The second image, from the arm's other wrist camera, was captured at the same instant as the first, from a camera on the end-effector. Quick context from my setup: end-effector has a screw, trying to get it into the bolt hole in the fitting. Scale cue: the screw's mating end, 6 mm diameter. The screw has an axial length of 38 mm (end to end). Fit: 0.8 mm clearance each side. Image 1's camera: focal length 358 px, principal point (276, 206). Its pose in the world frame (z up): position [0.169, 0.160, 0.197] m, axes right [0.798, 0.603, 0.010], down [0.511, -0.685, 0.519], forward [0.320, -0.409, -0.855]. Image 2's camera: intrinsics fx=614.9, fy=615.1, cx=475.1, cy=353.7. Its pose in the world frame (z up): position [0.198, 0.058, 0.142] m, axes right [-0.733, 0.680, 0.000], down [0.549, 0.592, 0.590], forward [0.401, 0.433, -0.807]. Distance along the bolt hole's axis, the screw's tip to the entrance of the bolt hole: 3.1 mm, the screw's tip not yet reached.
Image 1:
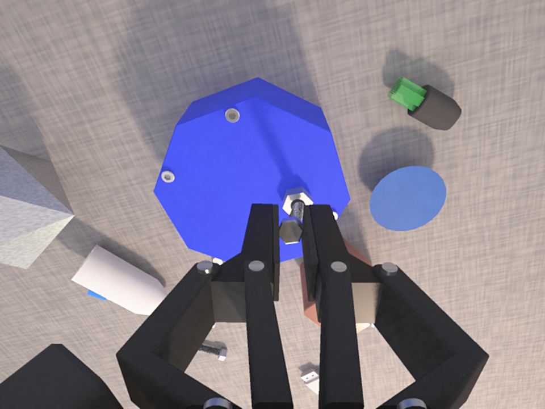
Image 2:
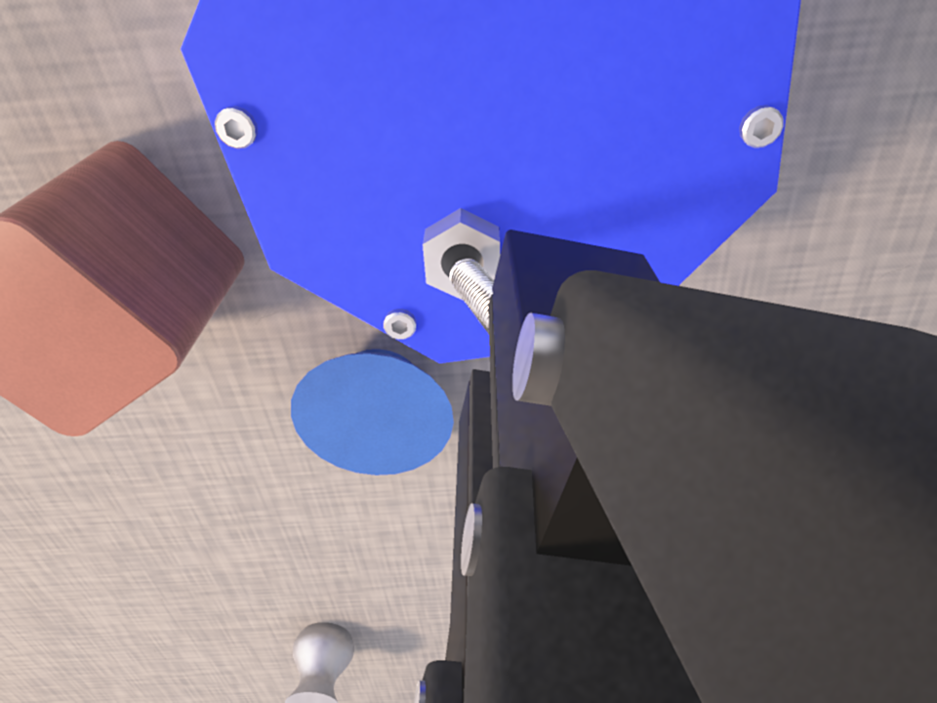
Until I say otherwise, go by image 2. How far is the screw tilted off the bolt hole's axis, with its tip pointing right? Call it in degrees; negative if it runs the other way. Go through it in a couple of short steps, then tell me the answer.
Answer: Tip at (465, 274)
10 mm back along its center line: (484, 297)
If it were straight, that would be at (464, 304)
The difference has a component of 19.4 px right
At about 6.29 px/mm, that's 19.4 / 6.29 = 3.1 mm
Its rear end leans asin(3.1 / 10) = 18° that way, so its tip points left
Final answer: -18
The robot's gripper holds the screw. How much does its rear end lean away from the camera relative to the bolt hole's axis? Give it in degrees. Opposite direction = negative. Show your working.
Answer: Tip at (465, 274)
10 mm back along its center line: (484, 297)
If it were straight, that would be at (464, 304)
The difference has a component of 6.3 px toward the camera
At about 5.41 px/mm, that's 6.3 / 5.41 = 1.2 mm
Its rear end leans asin(1.2 / 10) = 7° that way, so its tip points away from the camera
Final answer: -7
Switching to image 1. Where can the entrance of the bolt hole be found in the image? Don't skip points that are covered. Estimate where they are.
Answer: (297, 205)
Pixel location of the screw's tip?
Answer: (299, 207)
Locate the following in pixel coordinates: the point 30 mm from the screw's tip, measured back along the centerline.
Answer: (292, 226)
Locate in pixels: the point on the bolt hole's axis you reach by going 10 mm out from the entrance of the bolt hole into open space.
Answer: (299, 216)
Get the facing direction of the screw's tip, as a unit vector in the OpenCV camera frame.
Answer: [0.15, -0.24, 0.96]
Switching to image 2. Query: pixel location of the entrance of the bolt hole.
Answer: (462, 263)
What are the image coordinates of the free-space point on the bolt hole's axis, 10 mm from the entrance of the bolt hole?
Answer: (461, 292)
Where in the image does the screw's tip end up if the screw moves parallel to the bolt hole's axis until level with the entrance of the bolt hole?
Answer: (465, 265)
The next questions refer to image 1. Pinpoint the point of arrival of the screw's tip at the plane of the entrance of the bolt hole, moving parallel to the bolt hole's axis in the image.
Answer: (298, 204)
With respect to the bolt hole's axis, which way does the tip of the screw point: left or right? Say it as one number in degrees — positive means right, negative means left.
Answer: 7
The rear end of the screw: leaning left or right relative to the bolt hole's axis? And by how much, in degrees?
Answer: left, 7°
